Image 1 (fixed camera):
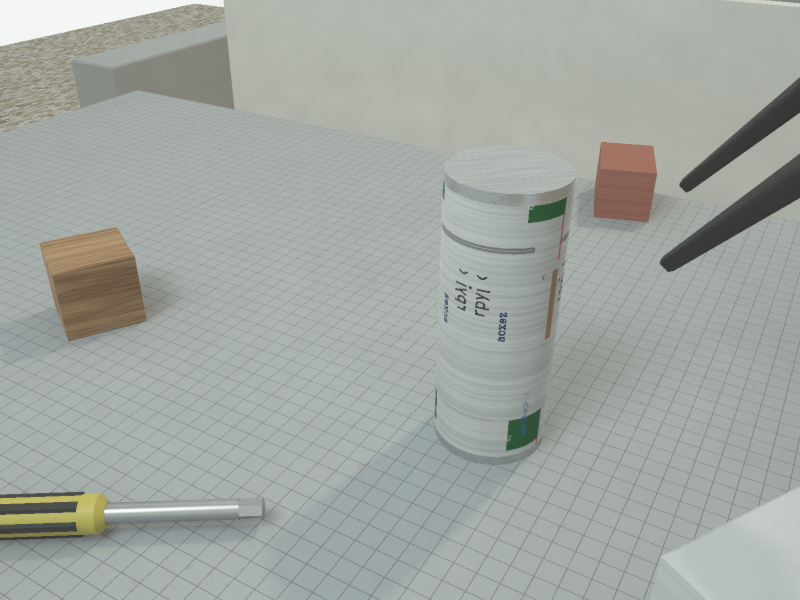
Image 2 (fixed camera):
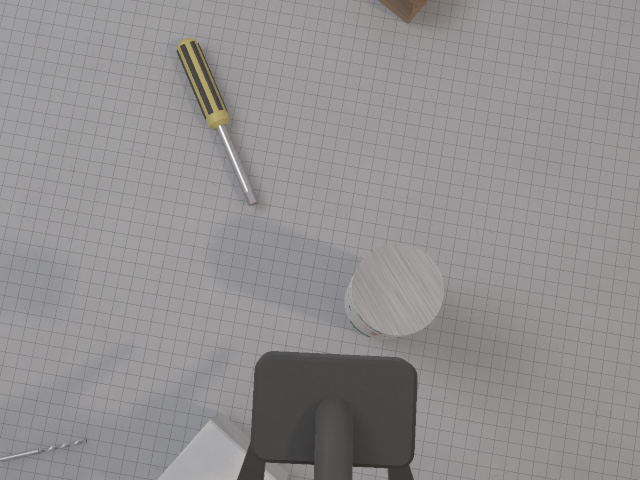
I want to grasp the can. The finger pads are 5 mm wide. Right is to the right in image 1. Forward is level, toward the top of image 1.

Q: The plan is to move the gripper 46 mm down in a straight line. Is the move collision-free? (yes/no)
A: yes
